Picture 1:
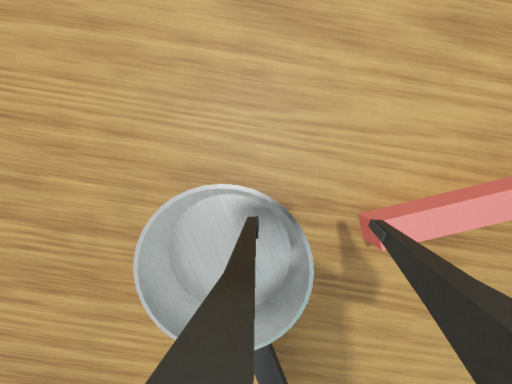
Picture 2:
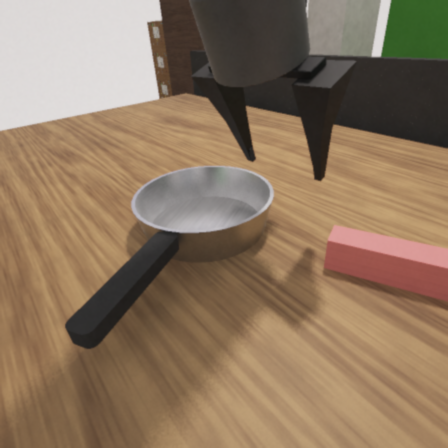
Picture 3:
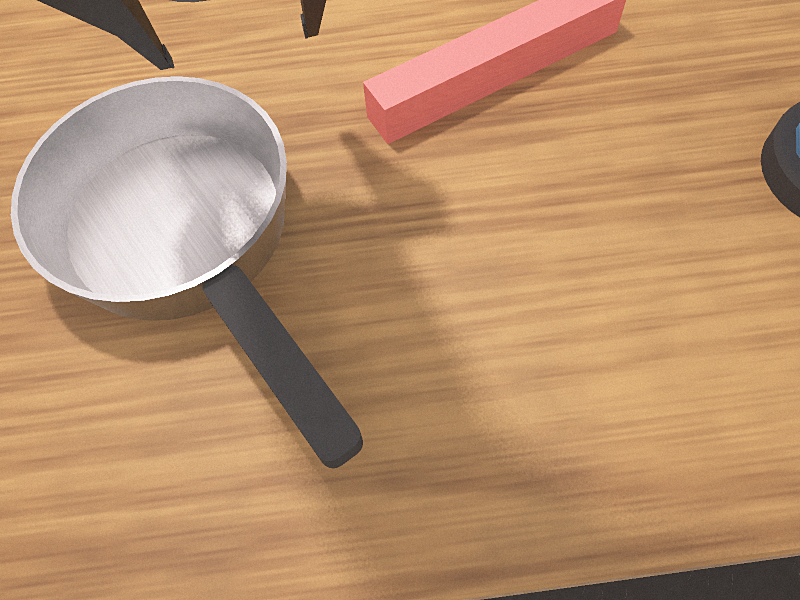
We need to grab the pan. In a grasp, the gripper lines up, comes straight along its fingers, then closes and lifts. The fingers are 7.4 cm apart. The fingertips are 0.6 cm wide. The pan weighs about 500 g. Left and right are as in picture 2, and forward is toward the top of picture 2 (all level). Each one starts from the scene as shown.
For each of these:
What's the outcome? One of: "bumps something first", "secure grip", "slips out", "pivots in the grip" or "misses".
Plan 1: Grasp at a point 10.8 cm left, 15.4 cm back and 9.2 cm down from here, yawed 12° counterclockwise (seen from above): bumps something first
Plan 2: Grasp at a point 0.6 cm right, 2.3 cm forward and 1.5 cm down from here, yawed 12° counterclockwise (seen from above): misses
